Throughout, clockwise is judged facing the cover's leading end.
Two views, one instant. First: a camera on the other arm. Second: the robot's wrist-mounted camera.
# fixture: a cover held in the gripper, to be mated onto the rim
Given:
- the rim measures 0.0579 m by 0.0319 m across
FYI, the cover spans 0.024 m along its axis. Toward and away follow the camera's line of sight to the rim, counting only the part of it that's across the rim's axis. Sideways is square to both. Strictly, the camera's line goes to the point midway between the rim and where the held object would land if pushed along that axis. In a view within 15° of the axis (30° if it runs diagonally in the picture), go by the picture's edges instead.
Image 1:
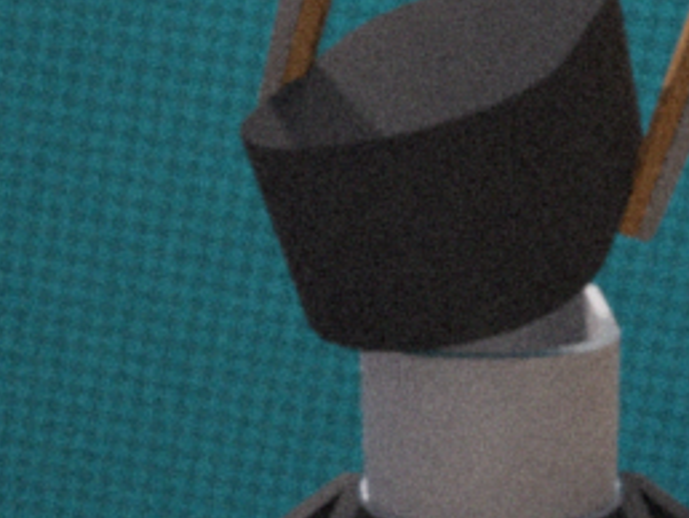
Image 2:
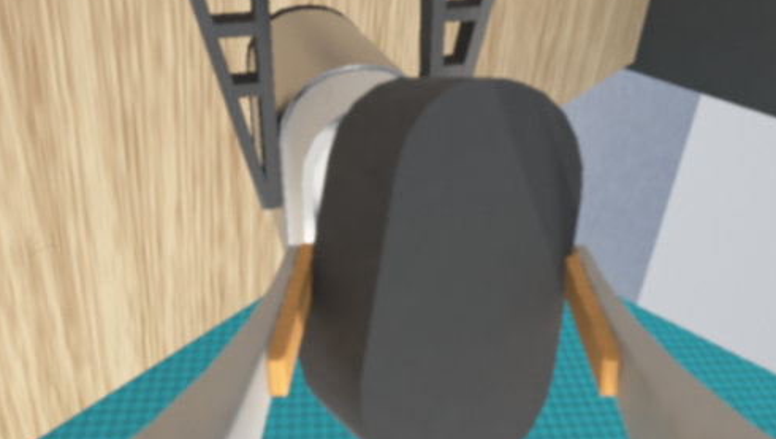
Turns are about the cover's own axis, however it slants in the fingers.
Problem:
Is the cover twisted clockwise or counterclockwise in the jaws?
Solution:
counterclockwise

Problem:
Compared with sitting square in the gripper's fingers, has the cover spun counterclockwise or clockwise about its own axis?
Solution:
counterclockwise

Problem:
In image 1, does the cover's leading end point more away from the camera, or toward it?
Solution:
away
